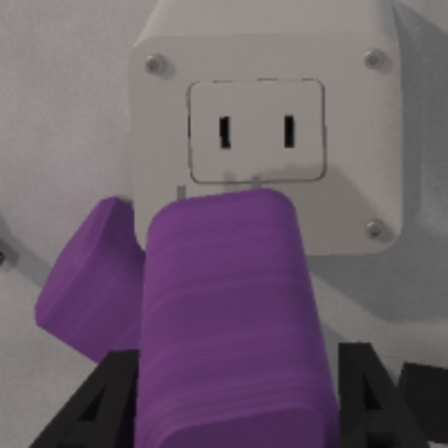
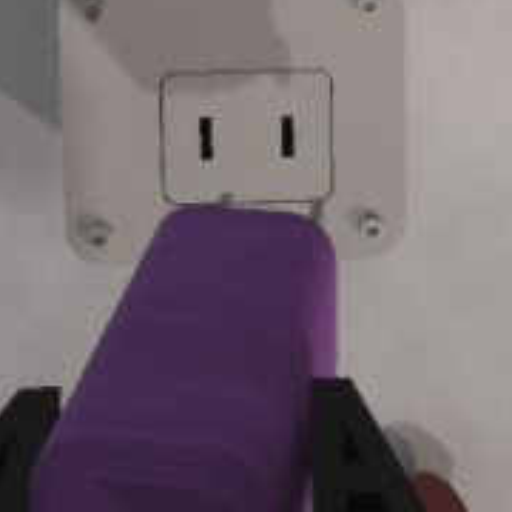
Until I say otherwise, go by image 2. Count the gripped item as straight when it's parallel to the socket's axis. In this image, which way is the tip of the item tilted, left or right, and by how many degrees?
Right, 9.9 degrees
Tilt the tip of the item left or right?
Left
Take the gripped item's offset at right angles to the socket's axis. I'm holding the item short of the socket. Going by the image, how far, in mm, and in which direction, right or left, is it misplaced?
5 mm, right
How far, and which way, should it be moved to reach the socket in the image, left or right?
5 mm left
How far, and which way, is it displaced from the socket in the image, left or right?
5 mm right
